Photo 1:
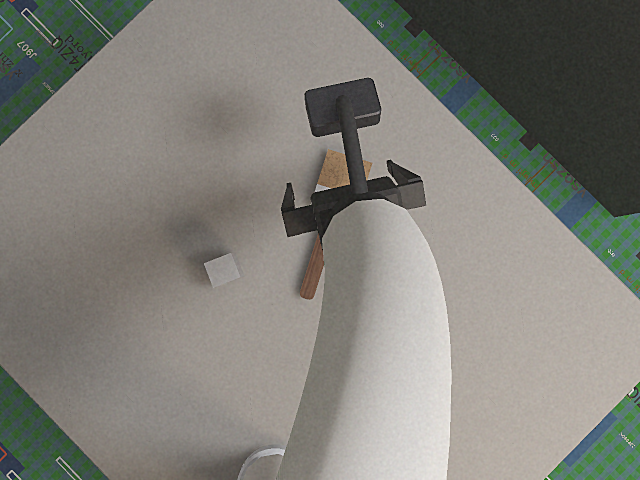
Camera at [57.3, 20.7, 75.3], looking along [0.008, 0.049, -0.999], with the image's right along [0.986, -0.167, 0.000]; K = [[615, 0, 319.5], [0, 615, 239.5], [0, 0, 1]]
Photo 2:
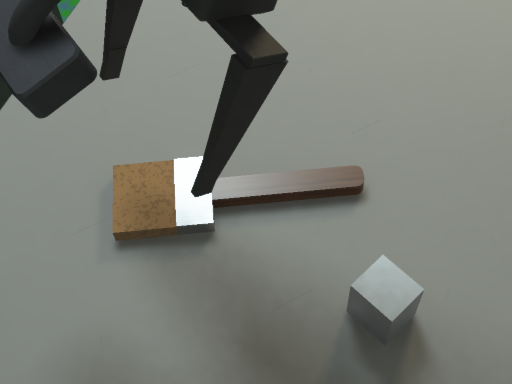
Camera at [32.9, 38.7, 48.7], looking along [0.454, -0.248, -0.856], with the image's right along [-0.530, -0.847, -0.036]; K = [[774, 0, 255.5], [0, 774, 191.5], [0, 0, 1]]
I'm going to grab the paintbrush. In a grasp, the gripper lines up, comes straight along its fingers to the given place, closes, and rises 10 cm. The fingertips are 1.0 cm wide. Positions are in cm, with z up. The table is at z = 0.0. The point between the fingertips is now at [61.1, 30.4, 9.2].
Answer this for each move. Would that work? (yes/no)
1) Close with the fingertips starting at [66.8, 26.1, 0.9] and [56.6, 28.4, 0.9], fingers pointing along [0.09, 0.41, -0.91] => yes
